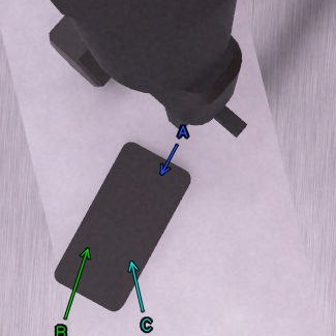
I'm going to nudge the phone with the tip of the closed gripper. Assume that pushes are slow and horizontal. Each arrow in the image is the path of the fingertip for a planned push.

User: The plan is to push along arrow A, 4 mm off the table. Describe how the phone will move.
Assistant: It slides along with almost no turn.
